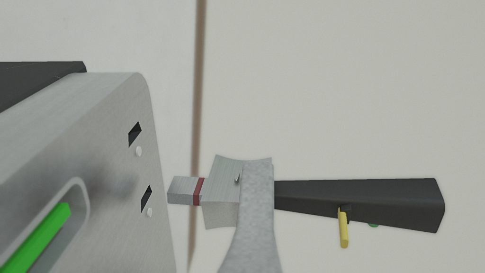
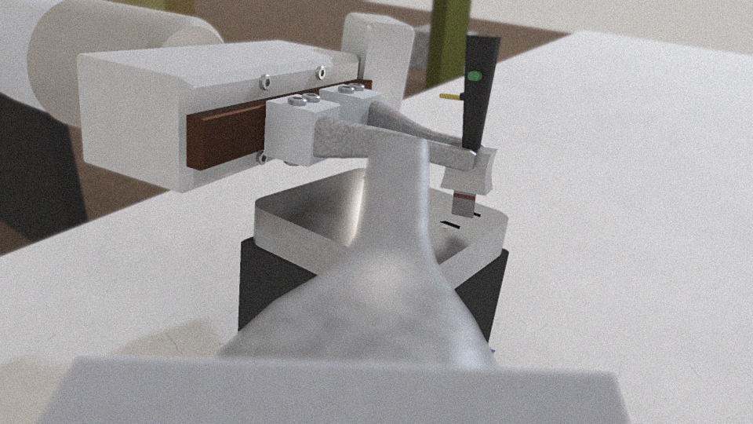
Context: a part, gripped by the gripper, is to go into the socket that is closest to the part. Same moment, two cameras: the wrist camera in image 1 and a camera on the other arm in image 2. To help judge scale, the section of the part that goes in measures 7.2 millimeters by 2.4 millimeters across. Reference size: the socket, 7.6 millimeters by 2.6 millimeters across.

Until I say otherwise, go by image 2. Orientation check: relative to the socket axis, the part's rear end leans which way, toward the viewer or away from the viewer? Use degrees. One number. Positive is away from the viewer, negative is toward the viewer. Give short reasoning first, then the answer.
If it were straight, the part would be seen about 69° from end-on
It's seen about 71° from end-on
Its rear end leans 71 - 69 = 2° away from the viewer, so its tip points toward the viewer
=> 2

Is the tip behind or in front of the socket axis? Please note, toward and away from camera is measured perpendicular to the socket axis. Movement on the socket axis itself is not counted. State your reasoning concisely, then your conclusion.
Image 2: tip at [463, 215], socket at [450, 224]
Image 1: tip at [171, 187], socket at [146, 197]
Let g be the gap along the axis, d the offset away from image 2's camera, and s the offset to the right in image 2
s ≈ 3.3 mm
In image 2 it looks 3.6 mm out along the axis: 0.93 g + 0.38 d = 3.6
In image 1 it looks 5.3 mm out along the axis: 0.94 g - 0.29 d + 0.16 s = 5.3
Solving: g = 4.6 mm, d = -1.7 mm
=> In front

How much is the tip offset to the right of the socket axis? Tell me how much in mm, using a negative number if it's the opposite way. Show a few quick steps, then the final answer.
Tip at [463, 215], socket at [450, 224]
Gap along the axis ≈ 4.5 mm
Pushed straight in, it lands at [460, 228]
Its miss has a component of 10.4 px to the right
Scale that way ≈ 3.12 px/mm
Offset = 10.4 / 3.12 = 3.3 mm
=> 3.3

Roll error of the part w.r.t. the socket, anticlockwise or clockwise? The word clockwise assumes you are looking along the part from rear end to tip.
Anticlockwise

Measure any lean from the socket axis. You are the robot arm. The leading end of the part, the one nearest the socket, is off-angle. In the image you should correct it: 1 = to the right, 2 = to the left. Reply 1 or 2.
2

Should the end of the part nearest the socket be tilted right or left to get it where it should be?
left

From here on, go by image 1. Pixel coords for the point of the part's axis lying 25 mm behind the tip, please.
[284, 195]

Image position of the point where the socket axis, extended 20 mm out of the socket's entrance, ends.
[238, 199]

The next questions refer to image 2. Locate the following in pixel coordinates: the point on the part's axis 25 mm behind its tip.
[472, 138]

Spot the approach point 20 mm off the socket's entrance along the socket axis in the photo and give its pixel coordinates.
[461, 166]

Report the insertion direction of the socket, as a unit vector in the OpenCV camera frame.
[-0.12, 0.92, 0.37]

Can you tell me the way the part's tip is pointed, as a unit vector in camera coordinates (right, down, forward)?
[-0.06, 0.94, 0.33]

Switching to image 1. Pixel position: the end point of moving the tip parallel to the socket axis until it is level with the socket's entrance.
[151, 187]
